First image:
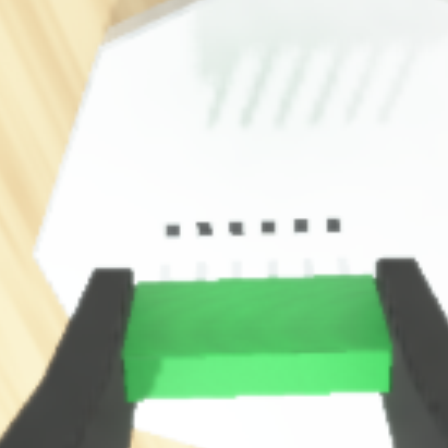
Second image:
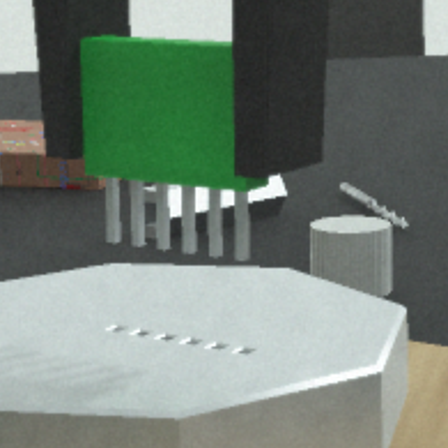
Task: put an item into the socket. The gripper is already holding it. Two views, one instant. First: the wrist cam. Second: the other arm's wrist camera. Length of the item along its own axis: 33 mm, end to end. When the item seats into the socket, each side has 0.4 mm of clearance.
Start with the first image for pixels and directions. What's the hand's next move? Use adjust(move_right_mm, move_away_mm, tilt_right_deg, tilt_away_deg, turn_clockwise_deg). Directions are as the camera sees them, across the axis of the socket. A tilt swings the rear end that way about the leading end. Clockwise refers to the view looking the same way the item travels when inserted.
adjust(0.0, 0.0, 0, 0, 0)

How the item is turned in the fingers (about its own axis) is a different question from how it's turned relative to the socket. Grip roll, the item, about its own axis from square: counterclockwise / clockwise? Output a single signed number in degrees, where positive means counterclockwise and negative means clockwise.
0
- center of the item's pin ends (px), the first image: [254, 264]
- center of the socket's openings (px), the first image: [253, 228]
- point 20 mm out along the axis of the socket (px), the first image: [254, 280]
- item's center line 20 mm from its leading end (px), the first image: [256, 326]
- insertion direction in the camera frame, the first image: [-0.02, -0.42, 0.91]
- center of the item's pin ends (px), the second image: [176, 250]
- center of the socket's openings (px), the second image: [179, 339]
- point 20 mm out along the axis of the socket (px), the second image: [175, 215]
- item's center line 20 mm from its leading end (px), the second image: [173, 124]
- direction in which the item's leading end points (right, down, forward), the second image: [0.02, 0.99, 0.15]
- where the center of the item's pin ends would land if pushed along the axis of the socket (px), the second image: [179, 339]
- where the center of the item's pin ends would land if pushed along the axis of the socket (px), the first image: [253, 228]

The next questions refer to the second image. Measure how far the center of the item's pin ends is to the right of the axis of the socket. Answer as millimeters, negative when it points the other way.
0
